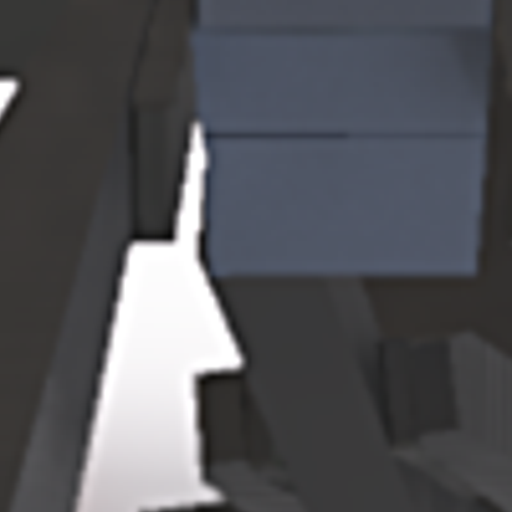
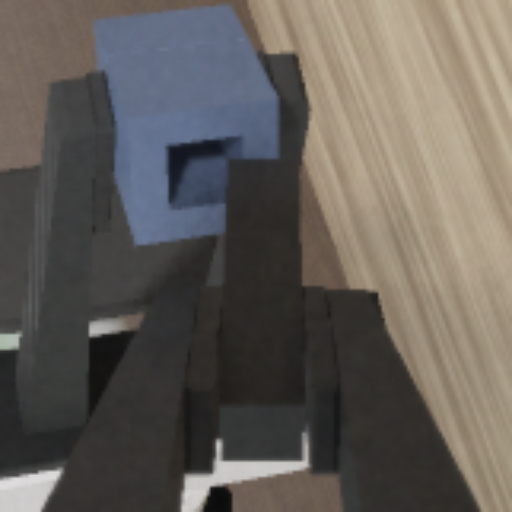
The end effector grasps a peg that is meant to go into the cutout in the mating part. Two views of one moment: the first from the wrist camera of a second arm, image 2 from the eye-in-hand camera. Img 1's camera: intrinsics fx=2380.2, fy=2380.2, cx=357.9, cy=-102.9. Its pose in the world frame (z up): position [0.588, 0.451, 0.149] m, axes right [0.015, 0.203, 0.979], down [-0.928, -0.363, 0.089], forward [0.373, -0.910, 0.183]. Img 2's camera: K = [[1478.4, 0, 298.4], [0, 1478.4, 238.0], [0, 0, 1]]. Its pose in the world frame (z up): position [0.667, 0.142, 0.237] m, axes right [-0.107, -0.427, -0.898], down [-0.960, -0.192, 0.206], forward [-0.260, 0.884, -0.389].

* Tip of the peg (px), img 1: [254, 203]
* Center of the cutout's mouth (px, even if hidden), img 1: [342, 167]
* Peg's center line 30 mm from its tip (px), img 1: [358, 461]
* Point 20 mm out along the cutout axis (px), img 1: [342, 329]
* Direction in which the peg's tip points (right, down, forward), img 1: [-0.24, -0.74, -0.63]
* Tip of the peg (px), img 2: [263, 186]
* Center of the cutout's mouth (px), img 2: [205, 173]
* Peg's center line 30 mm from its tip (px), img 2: [262, 378]
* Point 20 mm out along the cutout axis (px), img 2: [245, 273]
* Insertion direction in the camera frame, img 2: [-0.26, -0.56, 0.79]
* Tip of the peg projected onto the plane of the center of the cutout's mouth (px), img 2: [257, 172]
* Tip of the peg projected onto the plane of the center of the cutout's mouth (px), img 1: [252, 178]
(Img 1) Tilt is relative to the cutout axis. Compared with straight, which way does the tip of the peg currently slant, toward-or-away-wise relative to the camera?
Away from the camera
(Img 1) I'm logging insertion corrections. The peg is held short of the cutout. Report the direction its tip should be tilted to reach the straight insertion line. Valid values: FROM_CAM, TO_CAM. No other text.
TO_CAM
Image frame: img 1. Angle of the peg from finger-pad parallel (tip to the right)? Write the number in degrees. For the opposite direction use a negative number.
0
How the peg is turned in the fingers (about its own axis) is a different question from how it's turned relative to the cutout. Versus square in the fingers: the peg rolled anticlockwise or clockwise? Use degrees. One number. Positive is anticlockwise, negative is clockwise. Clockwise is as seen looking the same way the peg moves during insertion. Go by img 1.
0
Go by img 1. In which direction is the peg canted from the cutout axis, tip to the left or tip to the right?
Left
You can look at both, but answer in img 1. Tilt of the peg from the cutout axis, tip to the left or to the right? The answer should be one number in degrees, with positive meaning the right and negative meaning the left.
-14
